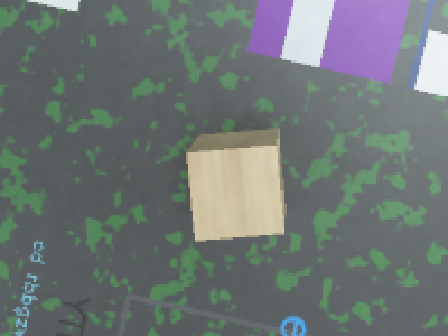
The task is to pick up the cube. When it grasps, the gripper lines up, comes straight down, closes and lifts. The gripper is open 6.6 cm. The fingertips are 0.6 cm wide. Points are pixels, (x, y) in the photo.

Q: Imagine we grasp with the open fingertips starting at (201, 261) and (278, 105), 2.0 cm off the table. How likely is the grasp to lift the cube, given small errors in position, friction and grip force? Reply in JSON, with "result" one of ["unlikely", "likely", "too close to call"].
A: {"result": "likely"}
